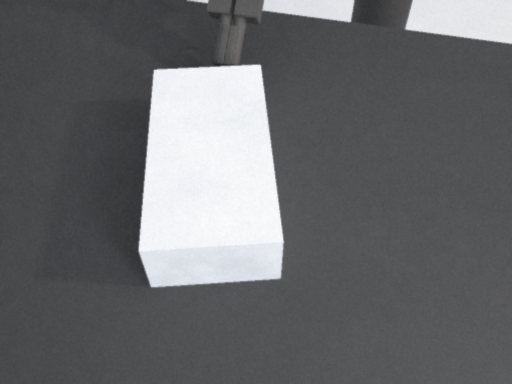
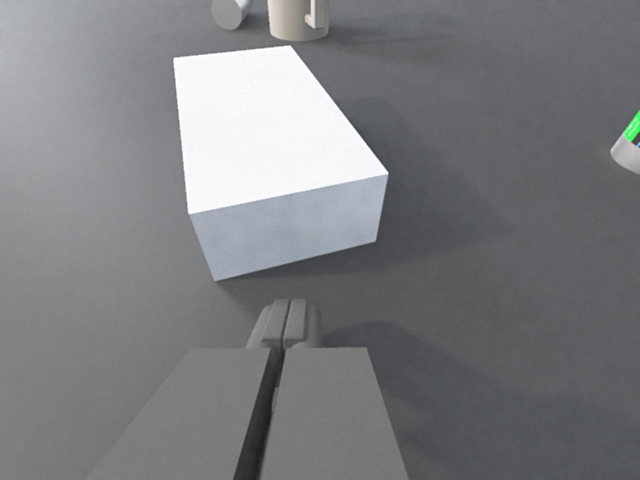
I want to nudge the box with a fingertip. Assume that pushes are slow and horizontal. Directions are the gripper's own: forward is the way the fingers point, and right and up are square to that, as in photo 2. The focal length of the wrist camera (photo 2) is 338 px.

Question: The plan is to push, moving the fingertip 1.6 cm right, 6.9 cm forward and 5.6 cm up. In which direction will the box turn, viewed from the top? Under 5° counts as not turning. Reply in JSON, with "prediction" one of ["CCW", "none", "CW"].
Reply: {"prediction": "CCW"}
